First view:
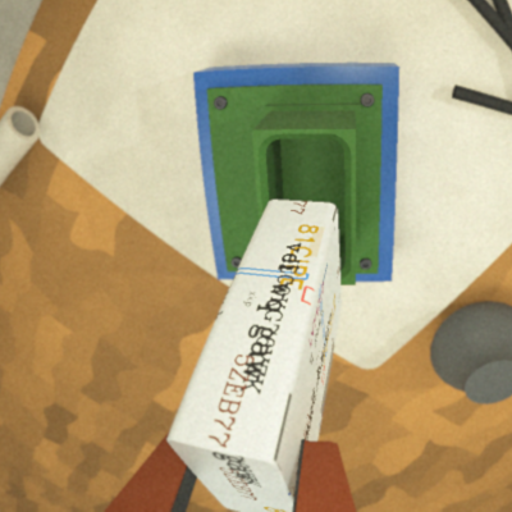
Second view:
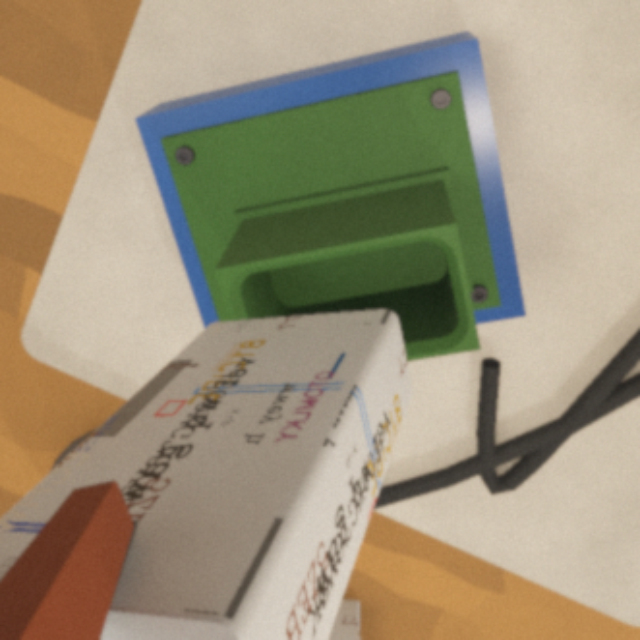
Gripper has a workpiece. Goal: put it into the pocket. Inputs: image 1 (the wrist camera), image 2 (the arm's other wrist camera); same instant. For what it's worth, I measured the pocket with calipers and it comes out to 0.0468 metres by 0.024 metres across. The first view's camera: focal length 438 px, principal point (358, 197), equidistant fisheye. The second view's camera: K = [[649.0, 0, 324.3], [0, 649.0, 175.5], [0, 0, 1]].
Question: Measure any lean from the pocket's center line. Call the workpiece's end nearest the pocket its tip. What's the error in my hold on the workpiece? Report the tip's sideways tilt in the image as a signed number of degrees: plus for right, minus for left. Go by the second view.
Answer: 14°
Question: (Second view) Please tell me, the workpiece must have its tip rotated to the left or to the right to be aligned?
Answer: To the left.
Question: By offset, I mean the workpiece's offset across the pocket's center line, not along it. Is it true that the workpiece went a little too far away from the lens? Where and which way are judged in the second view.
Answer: Yes
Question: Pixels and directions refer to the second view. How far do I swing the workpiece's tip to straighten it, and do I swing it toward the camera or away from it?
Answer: 2°, toward the camera
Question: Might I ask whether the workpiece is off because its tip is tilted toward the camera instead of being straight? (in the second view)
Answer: No
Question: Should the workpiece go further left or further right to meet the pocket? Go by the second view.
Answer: right
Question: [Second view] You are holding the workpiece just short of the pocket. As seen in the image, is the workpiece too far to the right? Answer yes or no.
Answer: No
